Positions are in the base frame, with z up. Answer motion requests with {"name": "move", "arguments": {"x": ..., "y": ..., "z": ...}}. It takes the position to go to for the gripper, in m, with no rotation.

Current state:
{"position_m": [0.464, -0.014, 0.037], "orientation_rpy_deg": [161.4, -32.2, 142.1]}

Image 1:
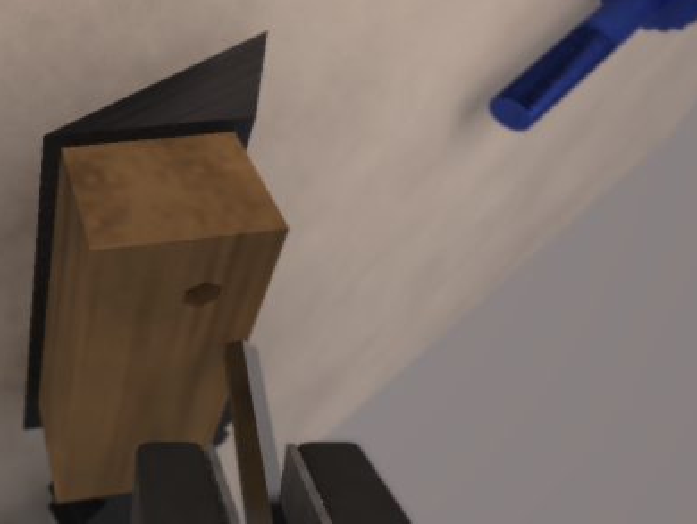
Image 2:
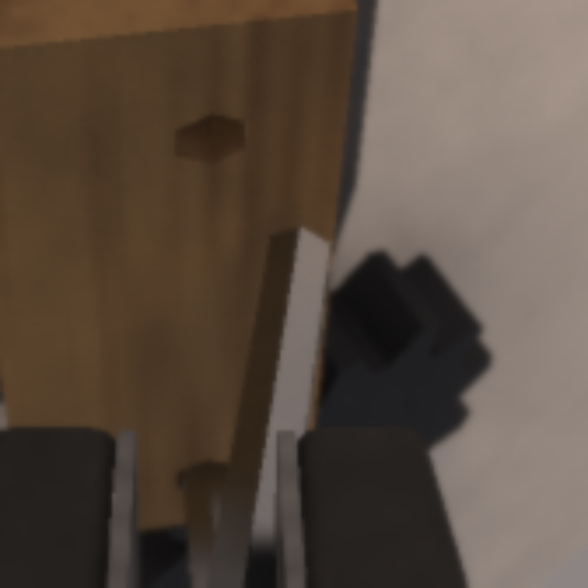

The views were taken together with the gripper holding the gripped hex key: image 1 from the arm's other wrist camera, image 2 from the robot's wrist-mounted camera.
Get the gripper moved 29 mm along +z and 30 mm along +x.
{"name": "move", "arguments": {"x": 0.494, "y": -0.014, "z": 0.066}}
